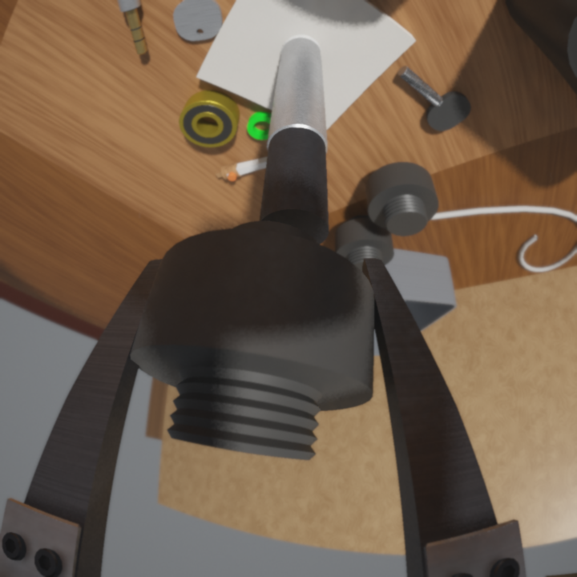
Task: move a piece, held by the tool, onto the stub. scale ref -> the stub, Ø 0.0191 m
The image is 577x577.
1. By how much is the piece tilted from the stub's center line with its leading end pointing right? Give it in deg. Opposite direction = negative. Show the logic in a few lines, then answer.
Leading end at (271, 254)
30 mm back along its center line: (252, 368)
If it were straight, that would be at (263, 371)
The difference has a component of 10.1 px left
At about 4.57 px/mm, that's 10.1 / 4.57 = 2.2 mm
Its rear end leans asin(2.2 / 30) = 4° that way, so its leading end points right
Final answer: +4

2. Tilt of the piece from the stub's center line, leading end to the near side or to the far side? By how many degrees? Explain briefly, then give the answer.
Leading end at (271, 254)
30 mm back along its center line: (252, 368)
If it were straight, that would be at (263, 371)
The difference has a component of 1.9 px to the near side
At about 0.91 px/mm, that's 1.9 / 0.91 = 2.1 mm
Its rear end leans asin(2.1 / 30) = 4° that way, so its leading end points to the far side
Final answer: 4° to the far side

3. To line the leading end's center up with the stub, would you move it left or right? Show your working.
Leading end at (271, 254), stub at (293, 231)
Gap along the axis ≈ 7.8 mm
Pushed straight on, it lands at (274, 230)
Its miss has a component of 19.6 px left
Scale that way ≈ 3.71 px/mm
Offset = 19.6 / 3.71 = 5.3 mm
Final answer: Right
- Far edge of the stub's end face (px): (291, 250)
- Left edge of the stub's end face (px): (258, 229)
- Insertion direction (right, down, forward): [0.04, -0.90, 0.43]
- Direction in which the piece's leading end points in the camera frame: [0.11, -0.86, 0.50]
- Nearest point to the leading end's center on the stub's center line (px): (292, 256)
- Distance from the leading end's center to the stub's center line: 5.3 mm
